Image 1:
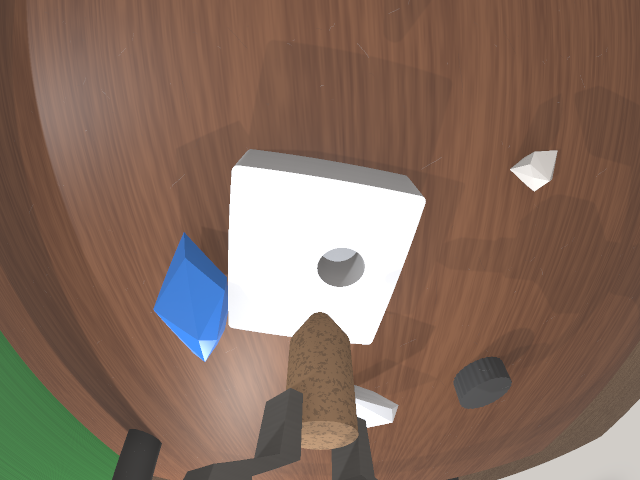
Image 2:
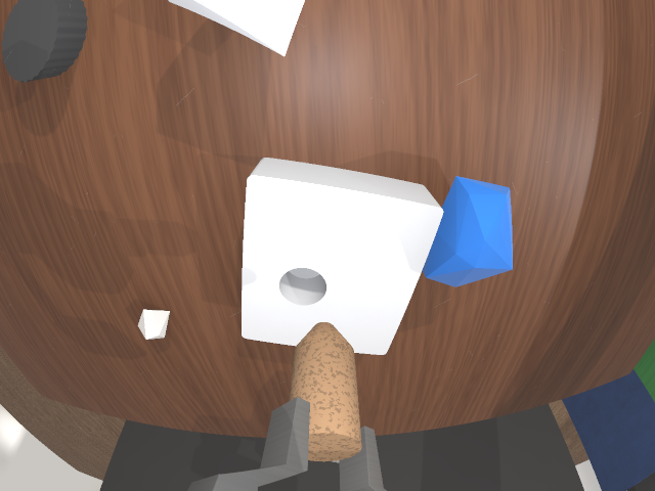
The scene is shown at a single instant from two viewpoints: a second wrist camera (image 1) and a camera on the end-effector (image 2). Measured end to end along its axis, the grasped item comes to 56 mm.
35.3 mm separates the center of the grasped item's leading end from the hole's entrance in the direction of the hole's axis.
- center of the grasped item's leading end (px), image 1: (319, 320)
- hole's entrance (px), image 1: (341, 268)
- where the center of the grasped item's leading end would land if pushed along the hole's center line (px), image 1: (319, 273)

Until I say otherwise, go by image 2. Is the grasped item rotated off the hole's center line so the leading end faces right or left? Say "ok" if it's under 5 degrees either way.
ok

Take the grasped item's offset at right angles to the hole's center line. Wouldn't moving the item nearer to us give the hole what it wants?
No

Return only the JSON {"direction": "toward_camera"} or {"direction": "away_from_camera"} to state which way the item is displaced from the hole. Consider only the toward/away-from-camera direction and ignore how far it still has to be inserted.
{"direction": "toward_camera"}
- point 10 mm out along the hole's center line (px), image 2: (301, 299)

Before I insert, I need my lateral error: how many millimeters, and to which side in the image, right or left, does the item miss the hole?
11.3 mm, right

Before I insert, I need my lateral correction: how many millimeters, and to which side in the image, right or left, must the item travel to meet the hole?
11.3 mm, left
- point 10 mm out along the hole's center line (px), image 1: (342, 279)
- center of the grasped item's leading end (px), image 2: (324, 329)
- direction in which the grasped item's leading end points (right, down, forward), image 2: [0.00, -0.52, 0.85]
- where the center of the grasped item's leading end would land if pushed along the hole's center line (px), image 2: (324, 282)
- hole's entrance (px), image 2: (302, 287)
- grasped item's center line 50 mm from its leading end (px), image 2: (323, 432)

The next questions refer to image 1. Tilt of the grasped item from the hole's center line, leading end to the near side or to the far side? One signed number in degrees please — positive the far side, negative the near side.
0
